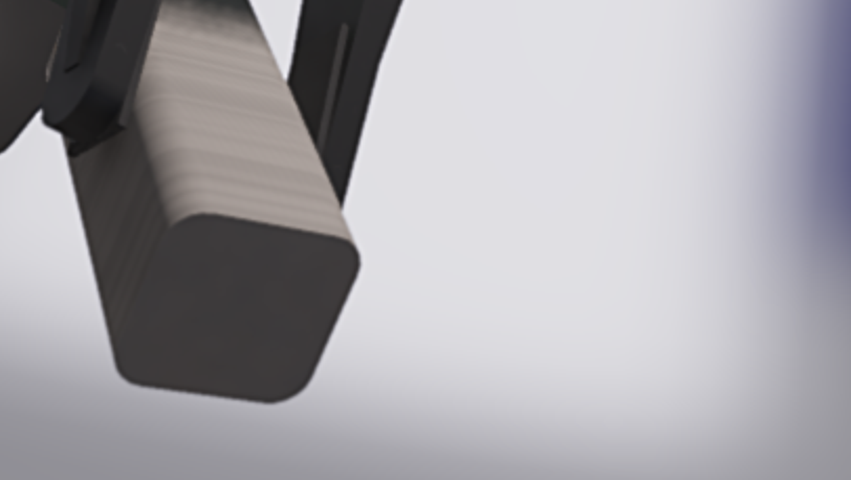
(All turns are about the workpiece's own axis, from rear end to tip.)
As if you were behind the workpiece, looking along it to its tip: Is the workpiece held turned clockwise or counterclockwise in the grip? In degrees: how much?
17° clockwise

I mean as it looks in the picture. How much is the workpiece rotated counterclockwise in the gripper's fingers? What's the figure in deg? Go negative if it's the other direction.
17

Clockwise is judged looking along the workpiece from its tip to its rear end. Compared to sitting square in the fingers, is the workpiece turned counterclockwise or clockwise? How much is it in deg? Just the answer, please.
17° counterclockwise
